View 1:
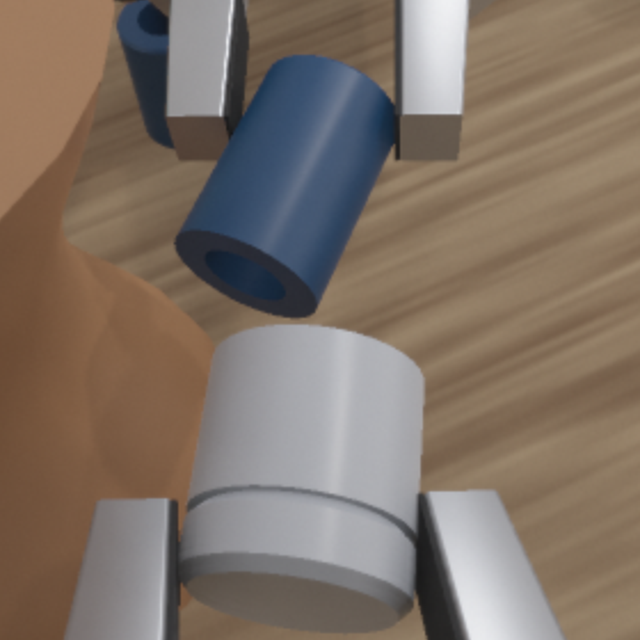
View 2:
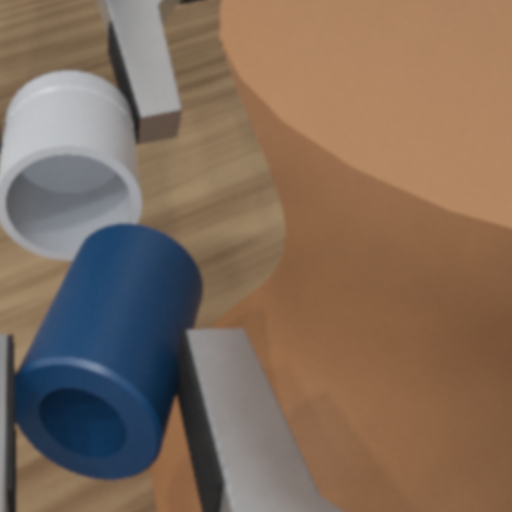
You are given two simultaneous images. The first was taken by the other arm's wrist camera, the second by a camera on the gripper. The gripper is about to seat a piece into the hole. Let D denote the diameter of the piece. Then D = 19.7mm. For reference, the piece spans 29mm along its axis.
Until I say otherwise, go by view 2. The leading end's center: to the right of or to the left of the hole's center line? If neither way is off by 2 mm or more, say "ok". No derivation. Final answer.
Right

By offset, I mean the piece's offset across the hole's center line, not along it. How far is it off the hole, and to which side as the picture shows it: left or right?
10 mm to the right

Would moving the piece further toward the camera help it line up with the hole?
Yes

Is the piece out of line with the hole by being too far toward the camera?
No

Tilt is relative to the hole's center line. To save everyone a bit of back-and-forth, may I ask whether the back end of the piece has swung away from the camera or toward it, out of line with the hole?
Toward

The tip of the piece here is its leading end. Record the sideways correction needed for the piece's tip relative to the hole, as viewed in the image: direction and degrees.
Left, 17°
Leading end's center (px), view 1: [244, 275]
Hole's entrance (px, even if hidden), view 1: [316, 375]
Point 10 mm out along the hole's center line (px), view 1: [325, 297]
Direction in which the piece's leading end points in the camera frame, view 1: [-0.43, 0.79, -0.43]
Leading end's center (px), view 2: [137, 278]
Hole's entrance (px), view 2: [68, 205]
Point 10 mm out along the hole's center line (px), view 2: [68, 246]
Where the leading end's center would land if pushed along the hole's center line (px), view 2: [132, 218]
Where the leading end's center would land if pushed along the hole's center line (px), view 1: [227, 376]
